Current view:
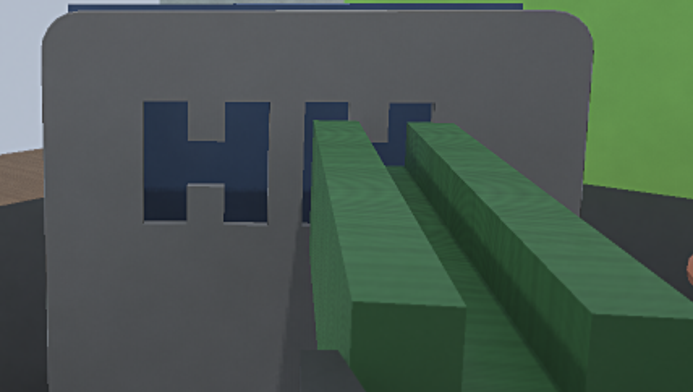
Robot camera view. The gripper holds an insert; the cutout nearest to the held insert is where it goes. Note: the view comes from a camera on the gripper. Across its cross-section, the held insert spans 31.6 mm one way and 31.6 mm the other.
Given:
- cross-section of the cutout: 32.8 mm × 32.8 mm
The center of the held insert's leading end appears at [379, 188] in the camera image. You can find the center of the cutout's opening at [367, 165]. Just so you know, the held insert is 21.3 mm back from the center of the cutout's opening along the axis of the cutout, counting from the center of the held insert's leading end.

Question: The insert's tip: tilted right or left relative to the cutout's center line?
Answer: right

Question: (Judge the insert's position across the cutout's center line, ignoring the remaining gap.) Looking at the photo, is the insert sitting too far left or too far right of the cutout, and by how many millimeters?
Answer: Too far left, 1 mm

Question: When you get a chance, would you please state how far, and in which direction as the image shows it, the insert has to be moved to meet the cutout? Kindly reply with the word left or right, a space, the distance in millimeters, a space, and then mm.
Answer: right 1 mm

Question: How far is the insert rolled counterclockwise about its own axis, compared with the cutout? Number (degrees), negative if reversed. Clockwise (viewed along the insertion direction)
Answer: 0
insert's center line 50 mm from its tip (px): [407, 245]
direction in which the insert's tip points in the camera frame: [0.16, -0.17, 0.97]
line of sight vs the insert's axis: 13°
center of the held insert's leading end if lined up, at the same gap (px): [383, 182]
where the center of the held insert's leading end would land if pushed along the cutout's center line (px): [363, 170]
